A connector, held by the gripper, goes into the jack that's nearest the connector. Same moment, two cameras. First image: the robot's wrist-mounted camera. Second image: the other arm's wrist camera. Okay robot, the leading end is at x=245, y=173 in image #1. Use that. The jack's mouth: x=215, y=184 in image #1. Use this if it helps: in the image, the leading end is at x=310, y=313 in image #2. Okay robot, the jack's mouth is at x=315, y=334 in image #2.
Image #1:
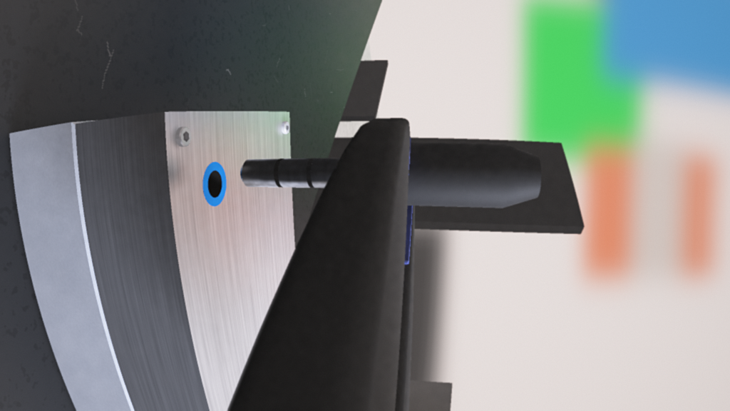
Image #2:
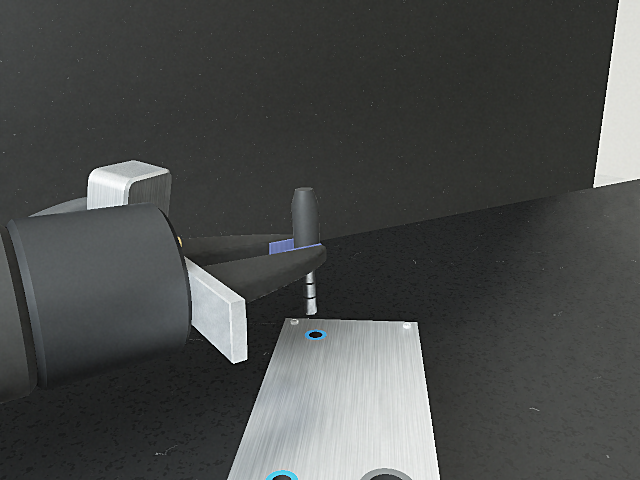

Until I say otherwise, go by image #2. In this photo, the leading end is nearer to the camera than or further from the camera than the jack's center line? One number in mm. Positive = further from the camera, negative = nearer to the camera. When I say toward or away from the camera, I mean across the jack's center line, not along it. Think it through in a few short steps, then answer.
Image #2: leading end at x=310, y=313, jack at x=315, y=334
Image #1: leading end at x=245, y=173, jack at x=215, y=184
Let g be the gap along the axis, d the offset away from image #2's camera, and s the offset to the right in image #2
s ≈ -2.2 mm
In image #2 it looks 10.7 mm out along the axis: 0.89 g + 0.46 d = 10.7
In image #1 it looks -2.6 mm across the axis (down is positive): -0.96 d - 0.29 s = -2.6
Solving: g = 10.3 mm, d = 3.4 mm
Answer: +3.4
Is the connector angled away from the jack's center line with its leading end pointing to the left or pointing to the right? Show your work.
Leading end at x=310, y=313
50 mm back along its center line: x=305, y=217
If it were straight, that would be at x=308, y=217
The difference has a component of 3.1 px to the left
At about 2.1 px/mm, that's 3.1 / 2.1 = 1.5 mm
Its back end leans asin(1.5 / 50) = 2° that way, so its leading end points to the right
Answer: right
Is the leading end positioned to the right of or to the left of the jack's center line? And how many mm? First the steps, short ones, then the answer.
Leading end at x=310, y=313, jack at x=315, y=334
Gap along the axis ≈ 10.3 mm
Pushed straight in, it lands at x=311, y=331
Its miss has a component of 4.4 px to the left
Scale that way ≈ 1.98 px/mm
Offset = 4.4 / 1.98 = 2.2 mm
Answer: left, 2.2 mm
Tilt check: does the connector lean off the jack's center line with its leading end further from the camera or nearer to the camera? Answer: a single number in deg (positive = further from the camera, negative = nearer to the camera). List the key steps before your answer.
Leading end at x=310, y=313
50 mm back along its center line: x=305, y=217
If it were straight, that would be at x=308, y=217
The difference has a component of 0.4 px further from the camera
At about 0.56 px/mm, that's 0.4 / 0.56 = 0.7 mm
Its back end leans asin(0.7 / 50) = 1° that way, so its leading end points nearer to the camera
Answer: -1
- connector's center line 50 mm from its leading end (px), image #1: x=470, y=175
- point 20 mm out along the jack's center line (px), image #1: x=288, y=185
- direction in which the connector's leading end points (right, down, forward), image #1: [-0.97, -0.03, 0.22]
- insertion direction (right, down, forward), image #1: [-0.98, -0.03, 0.19]
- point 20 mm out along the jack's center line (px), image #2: x=314, y=298
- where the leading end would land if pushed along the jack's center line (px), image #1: x=208, y=173
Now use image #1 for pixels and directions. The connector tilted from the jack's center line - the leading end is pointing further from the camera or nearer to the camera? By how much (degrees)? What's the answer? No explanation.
further, 2 degrees
